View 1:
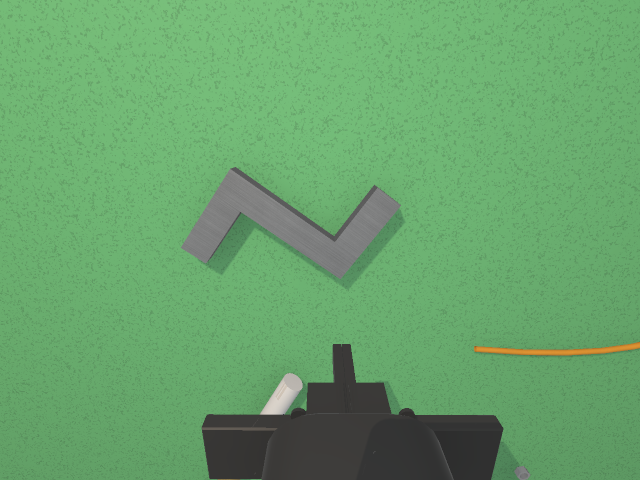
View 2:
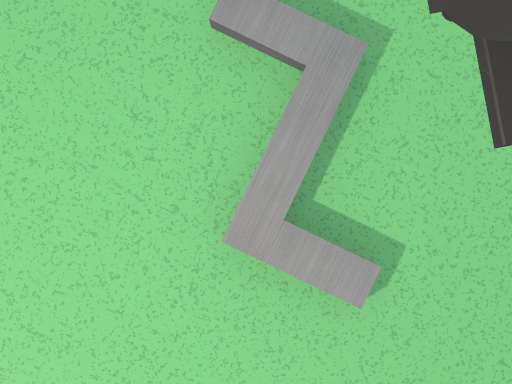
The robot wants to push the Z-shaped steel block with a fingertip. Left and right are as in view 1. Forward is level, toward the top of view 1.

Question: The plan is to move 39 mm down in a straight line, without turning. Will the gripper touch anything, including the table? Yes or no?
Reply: No
